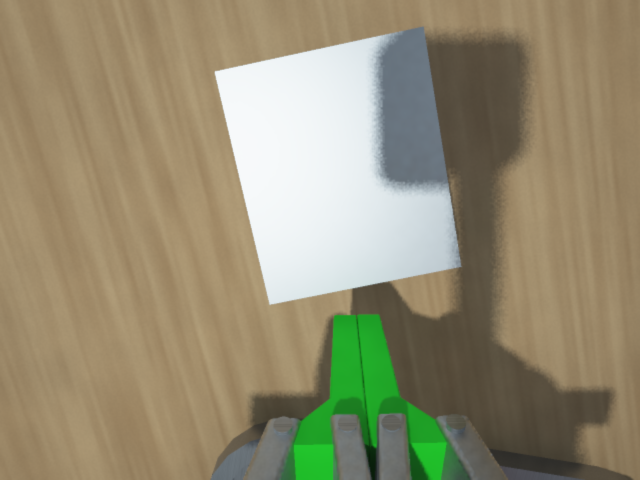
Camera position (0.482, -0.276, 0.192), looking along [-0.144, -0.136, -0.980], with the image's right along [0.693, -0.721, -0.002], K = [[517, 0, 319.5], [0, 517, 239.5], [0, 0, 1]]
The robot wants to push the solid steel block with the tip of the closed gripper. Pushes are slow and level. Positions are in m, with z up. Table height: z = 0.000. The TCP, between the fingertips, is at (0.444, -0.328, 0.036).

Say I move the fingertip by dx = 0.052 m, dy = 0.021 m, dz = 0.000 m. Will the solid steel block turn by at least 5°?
Yes.
